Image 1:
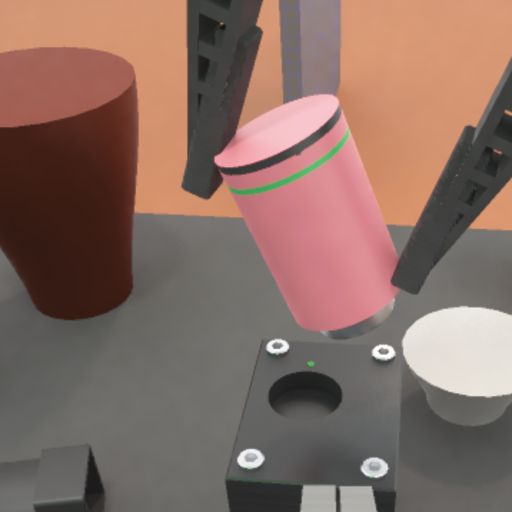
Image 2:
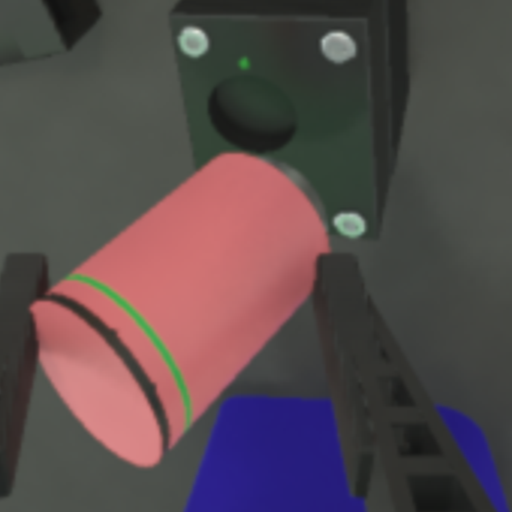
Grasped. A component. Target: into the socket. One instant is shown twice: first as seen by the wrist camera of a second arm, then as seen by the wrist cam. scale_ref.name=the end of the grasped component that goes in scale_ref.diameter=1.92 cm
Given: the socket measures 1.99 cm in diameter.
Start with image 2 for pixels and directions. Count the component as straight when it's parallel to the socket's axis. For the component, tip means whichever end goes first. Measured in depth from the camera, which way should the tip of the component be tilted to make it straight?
Away from the camera
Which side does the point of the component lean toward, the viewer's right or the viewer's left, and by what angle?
The viewer's right, 20°
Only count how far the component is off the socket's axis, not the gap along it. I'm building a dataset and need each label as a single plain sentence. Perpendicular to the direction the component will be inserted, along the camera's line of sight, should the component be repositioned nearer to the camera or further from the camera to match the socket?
It should be repositioned further from the camera.
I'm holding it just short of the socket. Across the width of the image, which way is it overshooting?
To the right.
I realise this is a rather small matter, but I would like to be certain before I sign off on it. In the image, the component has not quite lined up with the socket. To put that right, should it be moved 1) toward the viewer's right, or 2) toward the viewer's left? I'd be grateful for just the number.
2
